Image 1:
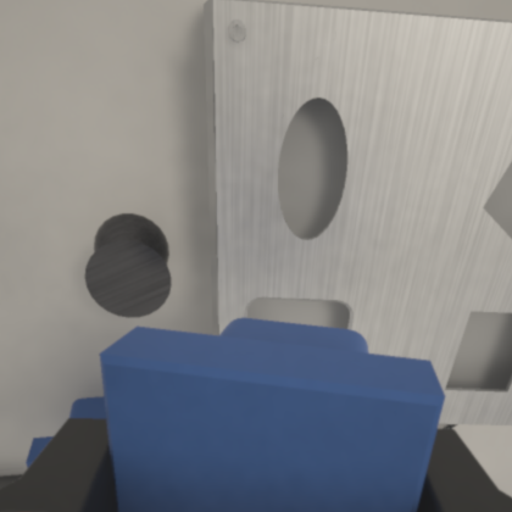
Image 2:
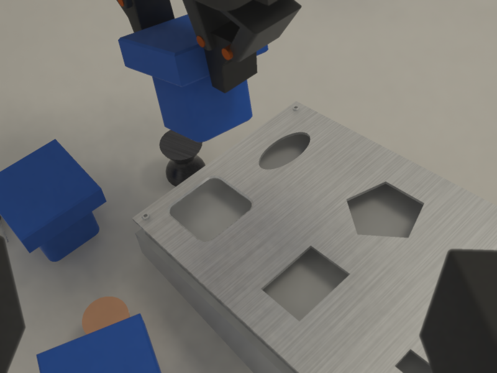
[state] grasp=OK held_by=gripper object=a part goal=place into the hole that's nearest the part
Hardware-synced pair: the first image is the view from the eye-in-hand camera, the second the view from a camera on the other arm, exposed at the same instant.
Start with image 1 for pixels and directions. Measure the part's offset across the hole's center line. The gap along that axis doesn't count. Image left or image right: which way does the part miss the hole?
Image left

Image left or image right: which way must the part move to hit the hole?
Image right

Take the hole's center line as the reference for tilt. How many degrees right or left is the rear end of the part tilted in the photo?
9° left.

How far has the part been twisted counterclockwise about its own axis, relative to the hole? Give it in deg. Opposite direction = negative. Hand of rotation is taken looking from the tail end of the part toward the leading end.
0

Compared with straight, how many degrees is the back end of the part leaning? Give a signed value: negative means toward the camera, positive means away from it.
-11°

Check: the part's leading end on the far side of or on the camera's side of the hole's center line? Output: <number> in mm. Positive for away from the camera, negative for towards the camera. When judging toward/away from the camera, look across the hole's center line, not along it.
-15.4

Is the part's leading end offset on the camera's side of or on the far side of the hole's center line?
camera's side
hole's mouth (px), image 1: [296, 346]
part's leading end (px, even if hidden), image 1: [291, 387]
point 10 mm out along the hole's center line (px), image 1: [298, 362]
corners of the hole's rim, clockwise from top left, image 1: [247, 299], [352, 303], [338, 388], [245, 385]
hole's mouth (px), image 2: [209, 206]
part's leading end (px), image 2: [208, 122]
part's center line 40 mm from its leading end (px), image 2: [191, 39]
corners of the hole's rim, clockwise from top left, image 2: [165, 209], [214, 174], [255, 203], [204, 243]
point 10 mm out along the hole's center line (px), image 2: [205, 193]
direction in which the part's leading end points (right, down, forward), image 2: [0.15, 0.84, 0.52]
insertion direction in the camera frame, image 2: [0.15, 0.69, 0.71]
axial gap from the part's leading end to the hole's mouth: 44.2 mm
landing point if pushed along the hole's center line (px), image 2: [225, 186]
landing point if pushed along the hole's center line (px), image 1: [284, 306]

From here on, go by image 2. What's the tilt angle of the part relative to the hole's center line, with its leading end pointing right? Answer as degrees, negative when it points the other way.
-3
